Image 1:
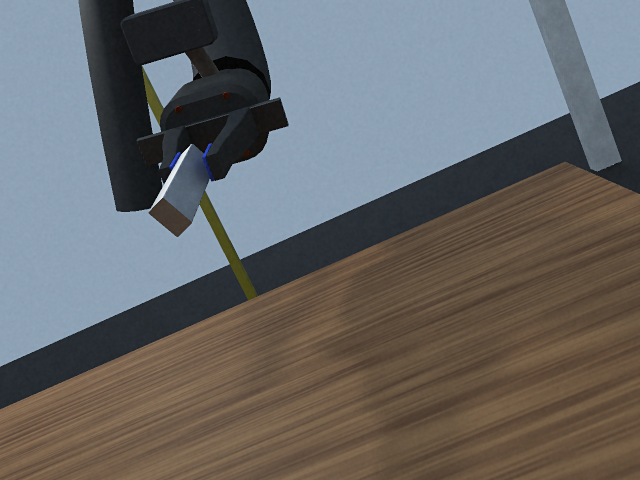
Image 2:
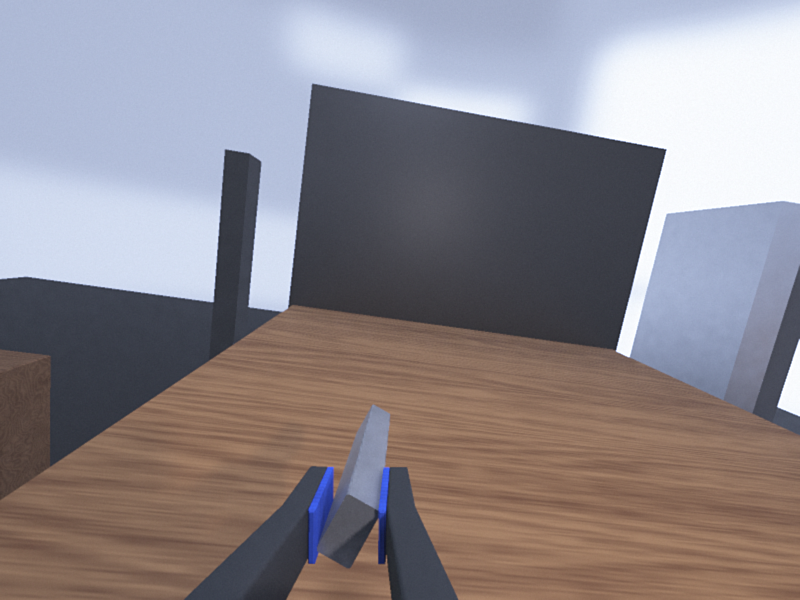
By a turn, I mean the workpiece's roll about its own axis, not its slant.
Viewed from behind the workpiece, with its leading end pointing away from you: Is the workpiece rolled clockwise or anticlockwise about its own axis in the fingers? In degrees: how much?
29 degrees clockwise
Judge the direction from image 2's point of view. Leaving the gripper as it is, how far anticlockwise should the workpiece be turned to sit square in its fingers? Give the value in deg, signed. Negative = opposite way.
29
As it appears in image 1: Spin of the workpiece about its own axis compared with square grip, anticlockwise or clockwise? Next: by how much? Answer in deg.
29 degrees anticlockwise
